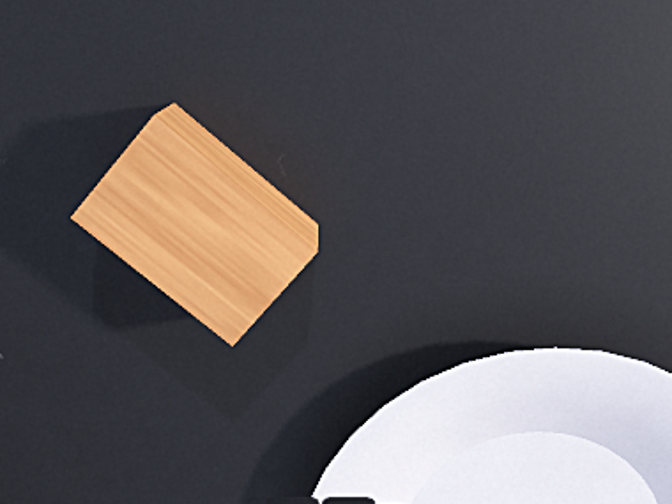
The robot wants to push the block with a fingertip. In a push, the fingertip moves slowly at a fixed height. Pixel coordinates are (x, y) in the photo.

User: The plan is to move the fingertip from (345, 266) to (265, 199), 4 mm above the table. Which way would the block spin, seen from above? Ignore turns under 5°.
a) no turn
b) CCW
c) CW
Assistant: b
